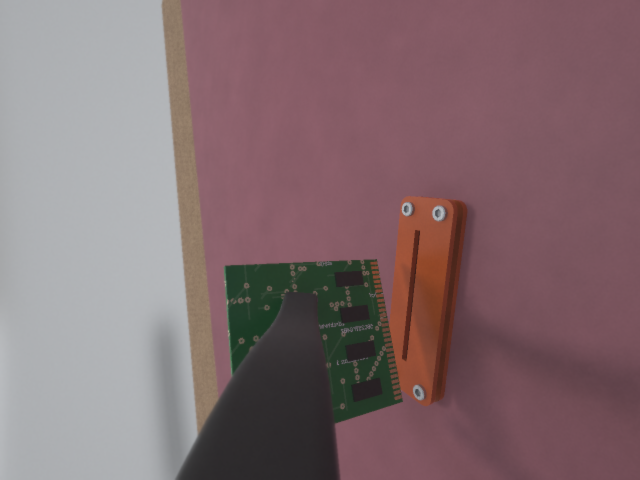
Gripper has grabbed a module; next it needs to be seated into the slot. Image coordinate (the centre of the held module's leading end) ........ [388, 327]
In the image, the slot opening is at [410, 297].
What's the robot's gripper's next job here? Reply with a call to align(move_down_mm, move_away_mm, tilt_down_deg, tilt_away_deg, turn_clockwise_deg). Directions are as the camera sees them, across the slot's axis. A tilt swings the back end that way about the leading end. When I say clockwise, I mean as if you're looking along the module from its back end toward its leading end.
align(-10.0, -4.4, 3, -2, 26)

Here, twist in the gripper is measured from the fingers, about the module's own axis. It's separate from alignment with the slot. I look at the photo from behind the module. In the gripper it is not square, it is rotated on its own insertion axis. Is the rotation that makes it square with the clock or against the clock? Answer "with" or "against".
with

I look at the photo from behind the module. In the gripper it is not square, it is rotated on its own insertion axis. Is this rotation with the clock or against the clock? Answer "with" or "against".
against

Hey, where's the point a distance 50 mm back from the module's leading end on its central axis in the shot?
[275, 346]

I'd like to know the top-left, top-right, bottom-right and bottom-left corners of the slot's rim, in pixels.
[415, 229], [420, 230], [406, 361], [401, 358]

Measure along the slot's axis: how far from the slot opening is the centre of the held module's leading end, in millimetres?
12.7 mm

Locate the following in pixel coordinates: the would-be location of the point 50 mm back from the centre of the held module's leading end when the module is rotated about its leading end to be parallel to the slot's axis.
[279, 353]

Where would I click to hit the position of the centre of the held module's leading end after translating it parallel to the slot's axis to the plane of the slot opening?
[409, 321]
